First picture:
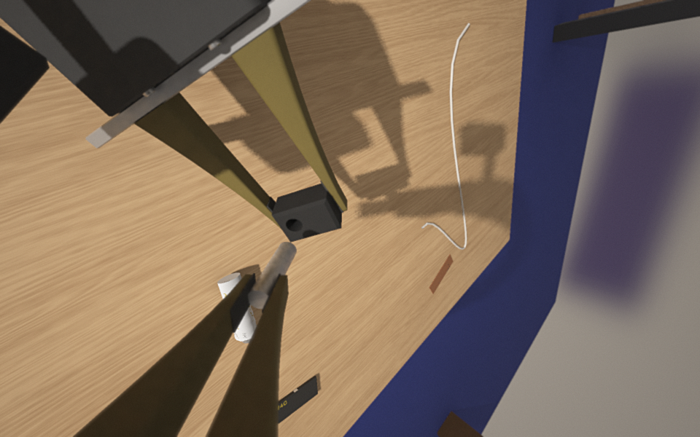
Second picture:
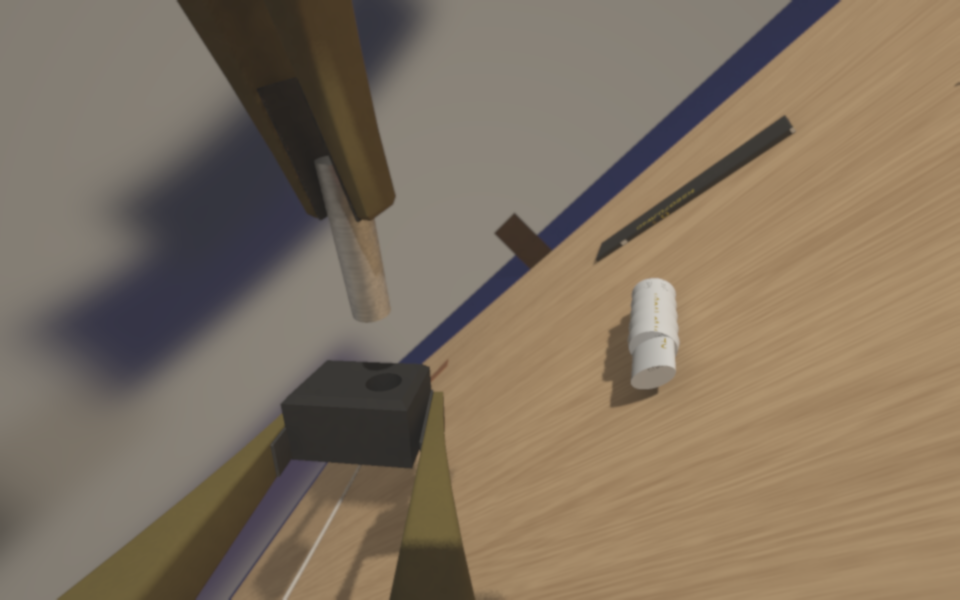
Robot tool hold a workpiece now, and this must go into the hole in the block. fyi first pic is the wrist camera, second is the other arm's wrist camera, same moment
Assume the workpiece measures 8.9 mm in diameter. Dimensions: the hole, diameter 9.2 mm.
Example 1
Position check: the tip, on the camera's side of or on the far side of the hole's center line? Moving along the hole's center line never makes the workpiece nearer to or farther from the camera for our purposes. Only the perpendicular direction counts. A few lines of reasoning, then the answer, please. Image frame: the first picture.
The first picture: tip at [287, 249], hole at [294, 225]
The second picture: tip at [371, 311], hole at [383, 381]
Let g be the gap along the axis, d the offset away from the first picture's camera, and s the offset to the right in the first picture
s ≈ -0.4 mm
In the first picture it looks 12.1 mm out along the axis: 0.67 g + 0.74 d = 12.1
In the second picture it looks -0.9 mm across the axis (right is positive): 0.87 d - 0.49 s = -0.9
Solving: g = 19.5 mm, d = -1.3 mm
So: Camera's side
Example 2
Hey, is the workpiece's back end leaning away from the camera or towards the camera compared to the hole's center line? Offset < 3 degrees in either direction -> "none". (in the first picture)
Towards
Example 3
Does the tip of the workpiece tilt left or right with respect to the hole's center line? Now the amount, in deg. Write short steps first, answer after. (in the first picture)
Tip at [287, 249]
30 mm back along its center line: [263, 291]
If it were straight, that would be at [274, 303]
The difference has a component of 13.5 px left
At about 2.61 px/mm, that's 13.5 / 2.61 = 5.2 mm
Its back end leans asin(5.2 / 30) = 10° that way, so its tip points right
So: Right, 10 degrees
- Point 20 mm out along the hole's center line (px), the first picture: [287, 252]
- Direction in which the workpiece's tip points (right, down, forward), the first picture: [0.11, -0.44, 0.89]
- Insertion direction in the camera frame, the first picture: [0.00, -0.64, 0.77]
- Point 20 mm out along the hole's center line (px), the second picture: [375, 308]
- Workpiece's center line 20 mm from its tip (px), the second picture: [355, 232]
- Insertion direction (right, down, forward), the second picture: [0.02, 0.95, 0.31]
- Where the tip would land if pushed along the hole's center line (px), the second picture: [380, 384]
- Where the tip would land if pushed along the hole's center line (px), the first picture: [293, 223]
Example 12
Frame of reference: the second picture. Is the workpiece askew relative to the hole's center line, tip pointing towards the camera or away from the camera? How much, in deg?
Away, 14 degrees
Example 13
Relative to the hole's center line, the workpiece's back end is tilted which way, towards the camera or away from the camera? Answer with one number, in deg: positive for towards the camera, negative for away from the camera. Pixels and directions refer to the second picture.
14
